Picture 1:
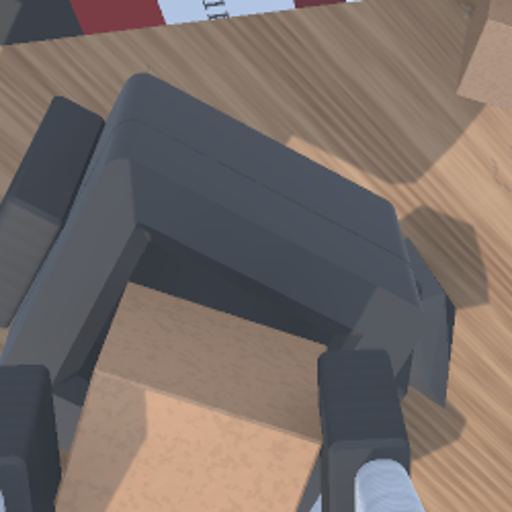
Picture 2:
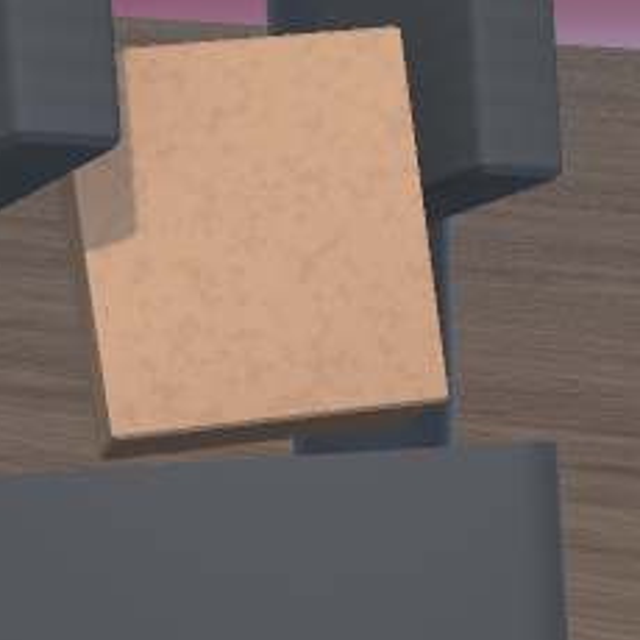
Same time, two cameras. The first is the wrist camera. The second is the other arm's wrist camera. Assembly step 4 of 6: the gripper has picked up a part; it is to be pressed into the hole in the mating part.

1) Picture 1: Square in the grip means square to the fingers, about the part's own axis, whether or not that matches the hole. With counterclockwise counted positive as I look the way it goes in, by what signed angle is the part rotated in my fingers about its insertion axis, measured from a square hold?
-20°
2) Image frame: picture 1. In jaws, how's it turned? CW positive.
+20°
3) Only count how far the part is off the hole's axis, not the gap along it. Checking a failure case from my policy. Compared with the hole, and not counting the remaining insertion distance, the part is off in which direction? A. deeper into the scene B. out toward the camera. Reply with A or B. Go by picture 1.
A
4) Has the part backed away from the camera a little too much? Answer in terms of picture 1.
Yes
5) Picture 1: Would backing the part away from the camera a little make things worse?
Yes
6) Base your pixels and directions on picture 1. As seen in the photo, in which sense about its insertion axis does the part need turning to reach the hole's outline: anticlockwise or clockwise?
clockwise
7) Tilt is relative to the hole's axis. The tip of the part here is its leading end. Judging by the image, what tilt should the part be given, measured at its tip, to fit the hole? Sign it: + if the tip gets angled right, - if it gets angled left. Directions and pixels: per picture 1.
-4°
